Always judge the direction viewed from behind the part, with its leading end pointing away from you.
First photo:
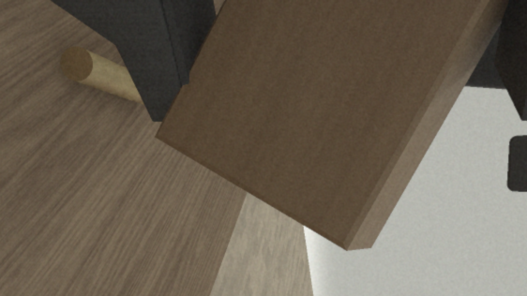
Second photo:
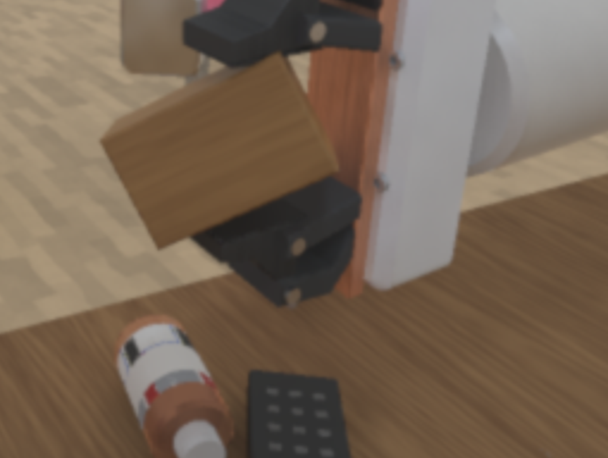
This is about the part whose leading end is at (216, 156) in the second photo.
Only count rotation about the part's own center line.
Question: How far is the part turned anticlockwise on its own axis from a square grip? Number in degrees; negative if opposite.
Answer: -30
